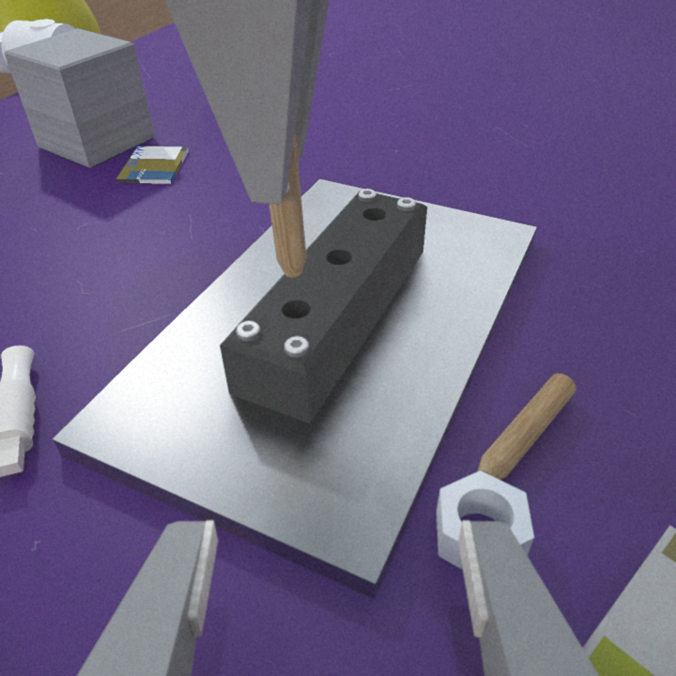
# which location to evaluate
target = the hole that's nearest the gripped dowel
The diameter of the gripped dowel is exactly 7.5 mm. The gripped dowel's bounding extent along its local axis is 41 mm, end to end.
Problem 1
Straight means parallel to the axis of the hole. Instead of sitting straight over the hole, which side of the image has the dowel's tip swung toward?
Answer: Right
